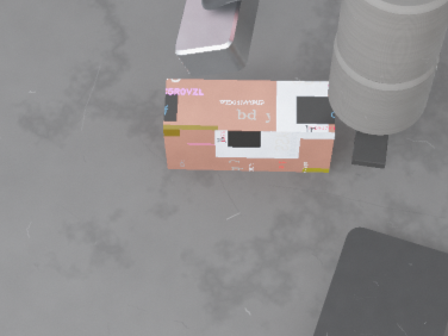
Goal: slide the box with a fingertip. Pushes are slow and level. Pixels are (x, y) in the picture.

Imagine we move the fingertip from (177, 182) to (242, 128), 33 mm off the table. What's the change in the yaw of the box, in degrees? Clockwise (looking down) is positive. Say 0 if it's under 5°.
11
